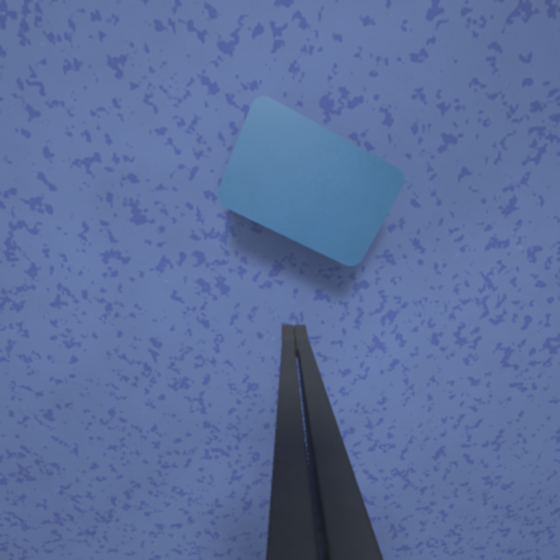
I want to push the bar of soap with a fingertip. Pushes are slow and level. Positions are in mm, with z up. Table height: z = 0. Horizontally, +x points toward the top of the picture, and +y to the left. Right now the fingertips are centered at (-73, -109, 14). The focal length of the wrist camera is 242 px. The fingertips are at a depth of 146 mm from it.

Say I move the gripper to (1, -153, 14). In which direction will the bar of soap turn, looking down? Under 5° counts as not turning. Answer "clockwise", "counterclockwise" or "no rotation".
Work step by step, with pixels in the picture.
The push goes from (293, 329) to (377, 201).
In the picture, it goes mostly up.
The center of mass is at (307, 190).
The push's line passes right of the center of mass.
Pushing up, right of the center of mass, turns it counterclockwise.
Answer: counterclockwise
